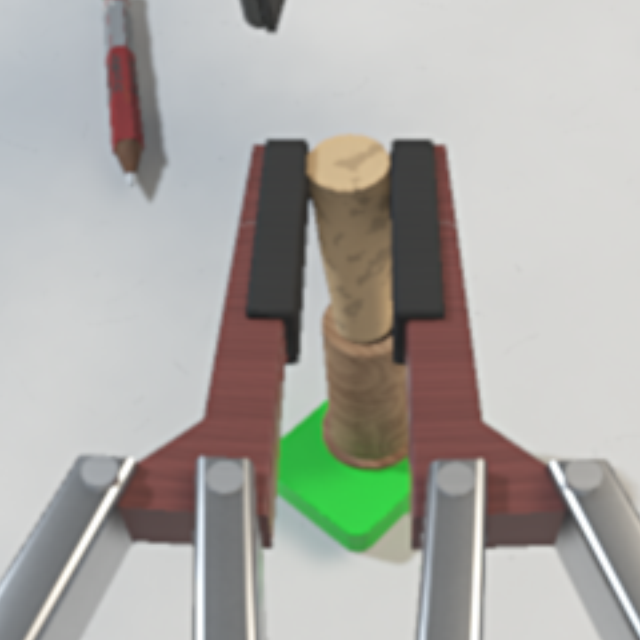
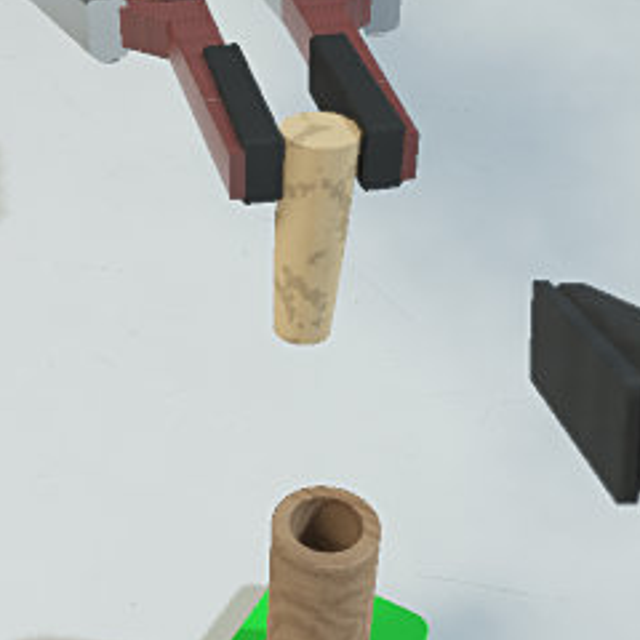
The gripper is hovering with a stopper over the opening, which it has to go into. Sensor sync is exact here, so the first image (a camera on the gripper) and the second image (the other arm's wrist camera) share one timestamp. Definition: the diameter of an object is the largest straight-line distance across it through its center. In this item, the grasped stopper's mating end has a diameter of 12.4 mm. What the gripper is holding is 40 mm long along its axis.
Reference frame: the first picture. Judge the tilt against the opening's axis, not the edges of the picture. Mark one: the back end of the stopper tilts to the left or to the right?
left
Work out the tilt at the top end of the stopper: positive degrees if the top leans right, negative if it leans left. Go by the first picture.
-2.2°
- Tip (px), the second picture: (301, 328)
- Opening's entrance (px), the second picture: (326, 524)
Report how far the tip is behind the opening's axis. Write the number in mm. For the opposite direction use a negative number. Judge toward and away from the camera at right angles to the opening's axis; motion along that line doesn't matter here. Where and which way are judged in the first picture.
-22
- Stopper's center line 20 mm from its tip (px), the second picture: (310, 234)
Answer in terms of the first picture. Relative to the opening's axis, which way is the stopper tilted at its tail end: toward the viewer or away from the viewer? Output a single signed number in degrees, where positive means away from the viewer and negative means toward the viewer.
-0.8
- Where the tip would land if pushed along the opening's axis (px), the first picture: (367, 404)
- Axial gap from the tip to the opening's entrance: 27 mm
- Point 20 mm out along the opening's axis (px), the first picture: (364, 258)
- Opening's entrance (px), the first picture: (366, 321)
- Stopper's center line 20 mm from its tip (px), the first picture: (356, 247)
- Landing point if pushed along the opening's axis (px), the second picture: (295, 439)
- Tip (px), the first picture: (363, 320)
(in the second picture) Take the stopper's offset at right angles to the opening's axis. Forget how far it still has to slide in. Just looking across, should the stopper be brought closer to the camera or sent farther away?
closer
